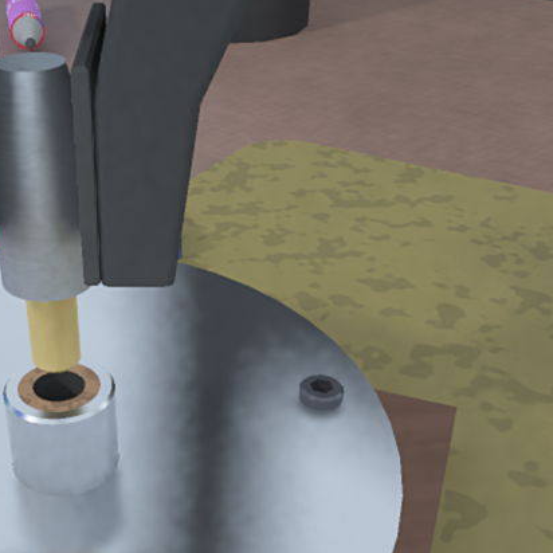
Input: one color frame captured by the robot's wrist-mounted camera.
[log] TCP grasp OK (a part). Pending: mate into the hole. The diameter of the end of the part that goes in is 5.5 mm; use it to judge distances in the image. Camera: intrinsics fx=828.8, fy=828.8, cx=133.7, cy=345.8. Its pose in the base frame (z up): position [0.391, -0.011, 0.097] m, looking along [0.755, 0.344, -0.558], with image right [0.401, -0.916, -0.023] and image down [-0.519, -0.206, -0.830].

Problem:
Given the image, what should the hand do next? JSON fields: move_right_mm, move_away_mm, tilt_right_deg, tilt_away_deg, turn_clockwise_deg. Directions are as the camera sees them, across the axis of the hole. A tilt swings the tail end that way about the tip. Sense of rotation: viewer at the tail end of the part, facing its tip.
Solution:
{"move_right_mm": 0.0, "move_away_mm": 0.2, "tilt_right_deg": 0, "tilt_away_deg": 0, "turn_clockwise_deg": 0}
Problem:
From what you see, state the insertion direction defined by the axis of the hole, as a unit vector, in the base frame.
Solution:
[0.00, 0.00, -1.00]
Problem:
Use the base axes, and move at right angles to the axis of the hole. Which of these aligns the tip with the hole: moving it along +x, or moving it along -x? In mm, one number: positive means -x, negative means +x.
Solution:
-0.2
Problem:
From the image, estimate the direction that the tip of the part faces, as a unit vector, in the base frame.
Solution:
[0.00, 0.00, -1.00]
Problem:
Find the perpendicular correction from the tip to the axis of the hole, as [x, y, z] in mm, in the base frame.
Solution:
[0.2, 0.1, 0.0]
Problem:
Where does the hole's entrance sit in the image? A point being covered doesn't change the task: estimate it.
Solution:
(59, 386)
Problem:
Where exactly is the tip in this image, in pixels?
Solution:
(57, 363)
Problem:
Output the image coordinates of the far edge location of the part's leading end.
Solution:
(56, 353)
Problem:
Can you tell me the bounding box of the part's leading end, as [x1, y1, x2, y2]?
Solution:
[40, 353, 74, 373]
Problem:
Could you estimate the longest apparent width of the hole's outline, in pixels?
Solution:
53 px
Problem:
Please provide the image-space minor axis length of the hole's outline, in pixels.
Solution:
31 px
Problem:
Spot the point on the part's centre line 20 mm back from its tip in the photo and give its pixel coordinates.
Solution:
(42, 197)
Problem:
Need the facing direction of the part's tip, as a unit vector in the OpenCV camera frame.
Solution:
[0.02, 0.83, 0.56]
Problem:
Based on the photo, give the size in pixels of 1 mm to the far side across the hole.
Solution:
5.2
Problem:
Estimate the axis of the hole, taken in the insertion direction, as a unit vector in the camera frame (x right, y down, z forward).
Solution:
[0.02, 0.83, 0.56]
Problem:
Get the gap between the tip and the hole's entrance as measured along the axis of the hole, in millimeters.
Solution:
3.3 mm
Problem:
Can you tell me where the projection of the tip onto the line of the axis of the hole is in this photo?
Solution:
(56, 362)
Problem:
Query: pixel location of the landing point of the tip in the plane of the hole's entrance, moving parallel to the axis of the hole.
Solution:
(59, 387)
